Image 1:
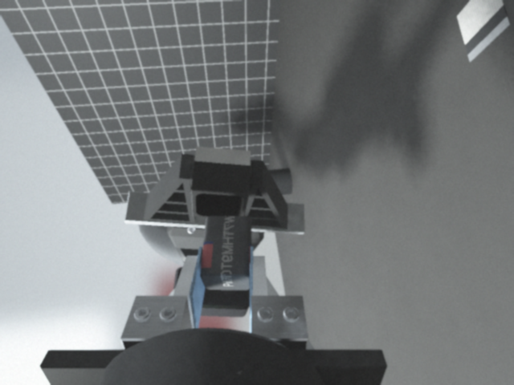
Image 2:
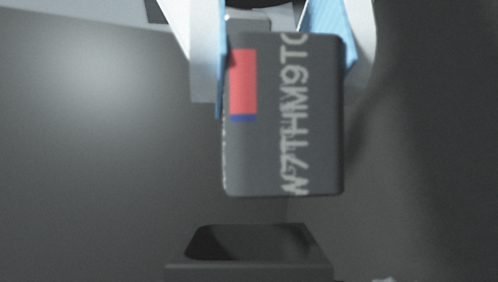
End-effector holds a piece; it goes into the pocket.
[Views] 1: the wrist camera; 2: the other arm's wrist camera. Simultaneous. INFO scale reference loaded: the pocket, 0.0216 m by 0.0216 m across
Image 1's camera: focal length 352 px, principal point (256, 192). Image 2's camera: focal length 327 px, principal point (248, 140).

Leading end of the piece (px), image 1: (229, 225)
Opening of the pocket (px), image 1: (219, 206)
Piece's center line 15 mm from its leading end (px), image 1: (227, 257)
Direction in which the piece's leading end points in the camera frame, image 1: [0.02, -0.85, 0.52]
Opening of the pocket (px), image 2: (249, 239)
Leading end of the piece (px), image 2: (277, 188)
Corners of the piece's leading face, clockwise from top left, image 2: (224, 183), (309, 181), (346, 195), (231, 199)
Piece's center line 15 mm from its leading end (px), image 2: (276, 108)
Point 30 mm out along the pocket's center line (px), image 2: (249, 78)
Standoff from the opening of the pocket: 9 mm
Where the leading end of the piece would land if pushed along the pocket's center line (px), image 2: (277, 239)
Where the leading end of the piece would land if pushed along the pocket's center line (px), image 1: (230, 207)

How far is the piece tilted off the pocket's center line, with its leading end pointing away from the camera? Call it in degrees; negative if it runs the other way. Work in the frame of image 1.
0

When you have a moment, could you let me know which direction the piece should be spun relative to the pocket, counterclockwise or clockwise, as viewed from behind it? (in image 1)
Clockwise

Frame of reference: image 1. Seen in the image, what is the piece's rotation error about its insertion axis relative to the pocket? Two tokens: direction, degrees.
anticlockwise 8

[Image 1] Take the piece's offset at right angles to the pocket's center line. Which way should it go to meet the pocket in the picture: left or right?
Left

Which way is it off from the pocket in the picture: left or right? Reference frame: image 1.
Right

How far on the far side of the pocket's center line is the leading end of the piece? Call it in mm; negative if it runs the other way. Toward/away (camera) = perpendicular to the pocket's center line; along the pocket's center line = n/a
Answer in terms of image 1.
0

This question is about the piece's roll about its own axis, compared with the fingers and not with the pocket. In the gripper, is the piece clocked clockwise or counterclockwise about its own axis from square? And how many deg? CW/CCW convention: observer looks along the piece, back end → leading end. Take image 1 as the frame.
0 deg

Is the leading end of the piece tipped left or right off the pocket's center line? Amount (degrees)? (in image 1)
Right, 1 deg
